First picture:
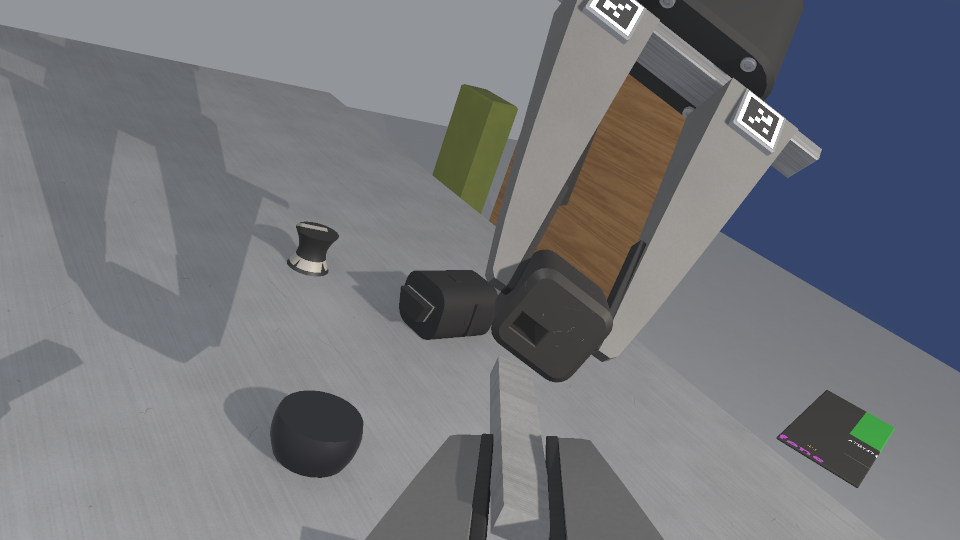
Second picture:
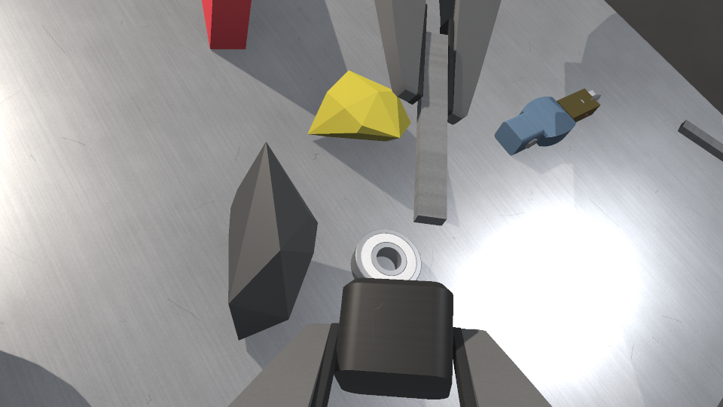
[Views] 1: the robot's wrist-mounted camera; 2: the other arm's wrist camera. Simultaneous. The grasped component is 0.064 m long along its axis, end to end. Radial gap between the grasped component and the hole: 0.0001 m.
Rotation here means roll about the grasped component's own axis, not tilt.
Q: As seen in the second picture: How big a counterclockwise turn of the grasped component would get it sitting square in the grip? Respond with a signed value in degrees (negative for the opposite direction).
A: -23
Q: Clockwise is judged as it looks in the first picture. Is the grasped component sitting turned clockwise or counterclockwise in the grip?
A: clockwise
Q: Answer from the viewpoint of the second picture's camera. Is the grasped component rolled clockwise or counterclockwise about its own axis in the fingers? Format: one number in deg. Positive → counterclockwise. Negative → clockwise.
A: 23
